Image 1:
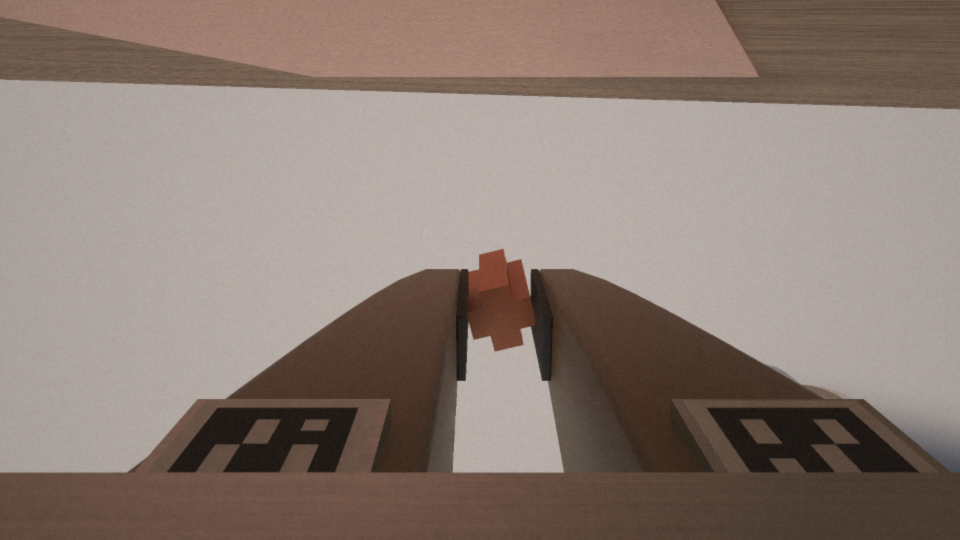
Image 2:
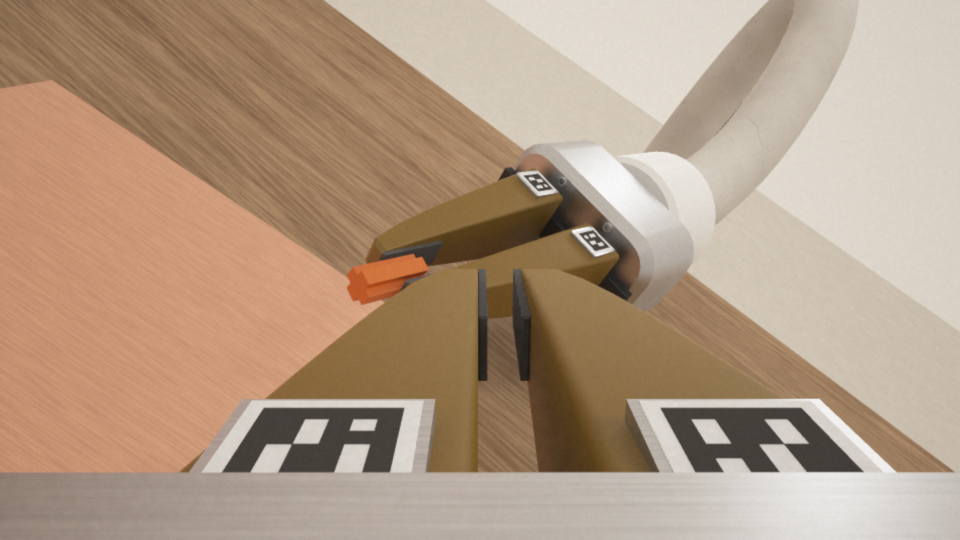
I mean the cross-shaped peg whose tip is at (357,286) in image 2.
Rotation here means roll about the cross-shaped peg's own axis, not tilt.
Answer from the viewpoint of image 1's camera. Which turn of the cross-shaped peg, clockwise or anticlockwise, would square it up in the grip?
clockwise
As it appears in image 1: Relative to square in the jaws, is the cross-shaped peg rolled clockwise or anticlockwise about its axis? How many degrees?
anticlockwise, 14°
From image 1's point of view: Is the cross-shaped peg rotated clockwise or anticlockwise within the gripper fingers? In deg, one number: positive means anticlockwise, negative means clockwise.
14
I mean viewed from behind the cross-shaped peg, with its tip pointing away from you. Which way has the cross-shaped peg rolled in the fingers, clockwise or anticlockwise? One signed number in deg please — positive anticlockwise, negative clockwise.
14
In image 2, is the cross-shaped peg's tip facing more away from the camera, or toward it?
toward
